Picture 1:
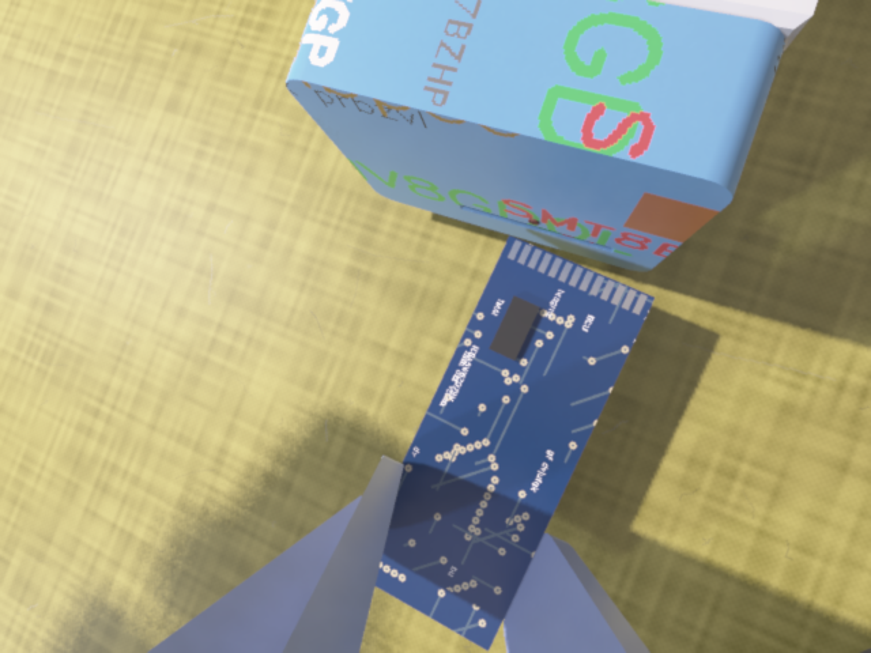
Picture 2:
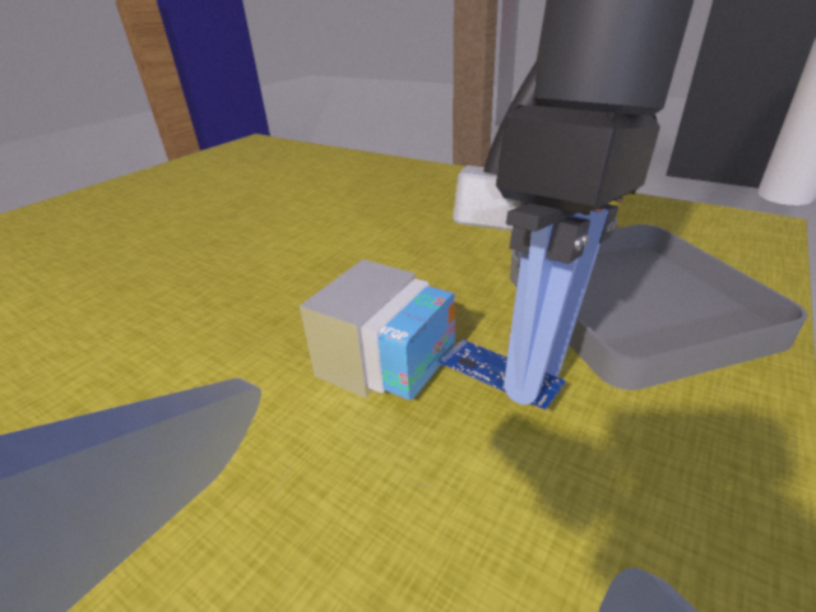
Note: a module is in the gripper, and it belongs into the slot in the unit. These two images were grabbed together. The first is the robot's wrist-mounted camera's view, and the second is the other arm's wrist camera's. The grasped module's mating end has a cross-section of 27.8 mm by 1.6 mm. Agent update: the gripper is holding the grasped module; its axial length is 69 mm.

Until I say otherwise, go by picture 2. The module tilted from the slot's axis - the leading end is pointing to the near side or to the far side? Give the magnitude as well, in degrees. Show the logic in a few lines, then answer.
If it were straight, the module would be seen about 70° from end-on
It's seen about 65° from end-on
Its tail end leans 70 - 65 = 5° to the near side, so its leading end points to the far side
So: Far side, 5°

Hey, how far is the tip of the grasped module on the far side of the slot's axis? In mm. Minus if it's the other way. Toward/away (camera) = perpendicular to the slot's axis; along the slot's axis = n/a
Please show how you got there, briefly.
Picture 2: leading end at [451, 350], slot at [437, 355]
Picture 1: leading end at [580, 266], slot at [534, 227]
Let g be the gap along the axis, d the offset away from picture 2's camera, and s the offset downward in picture 2
s ≈ -5.7 mm
In picture 2 it looks 6.7 mm out along the axis: 0.93 g + 0.37 d = 6.7
In picture 1 it looks 10.1 mm across the axis (right is positive): 0.78 d - 0.62 s = 10.1
Solving: g = 3.9 mm, d = 8.4 mm
So: 8.4

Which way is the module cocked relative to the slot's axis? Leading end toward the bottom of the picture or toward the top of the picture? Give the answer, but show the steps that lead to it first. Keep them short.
Leading end at [451, 350]
50 mm back along its center line: [524, 381]
If it were straight, that would be at [528, 376]
The difference has a component of 6.0 px toward the bottom of the picture
At about 1.74 px/mm, that's 6.0 / 1.74 = 3.4 mm
Its tail end leans asin(3.4 / 50) = 4° that way, so its leading end points toward the top of the picture
So: Up

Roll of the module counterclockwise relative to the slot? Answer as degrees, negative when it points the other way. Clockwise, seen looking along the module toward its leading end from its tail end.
-4

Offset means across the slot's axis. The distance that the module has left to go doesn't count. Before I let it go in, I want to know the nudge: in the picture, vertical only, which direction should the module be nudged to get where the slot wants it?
Down

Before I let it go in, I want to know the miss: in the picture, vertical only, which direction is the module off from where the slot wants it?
Up

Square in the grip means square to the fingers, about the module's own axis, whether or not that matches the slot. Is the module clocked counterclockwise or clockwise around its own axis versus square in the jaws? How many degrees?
Counterclockwise, 8°
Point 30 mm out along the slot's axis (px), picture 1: [480, 382]
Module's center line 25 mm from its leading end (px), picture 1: [521, 390]
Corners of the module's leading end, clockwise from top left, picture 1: [509, 234], [655, 297], [652, 298], [509, 237]
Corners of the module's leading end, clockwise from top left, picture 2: [438, 360], [462, 339], [462, 341], [438, 362]
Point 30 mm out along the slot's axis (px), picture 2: [483, 371]
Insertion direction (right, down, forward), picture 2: [-0.86, -0.26, 0.45]
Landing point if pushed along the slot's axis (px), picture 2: [445, 348]
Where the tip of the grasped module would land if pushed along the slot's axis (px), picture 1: [587, 245]
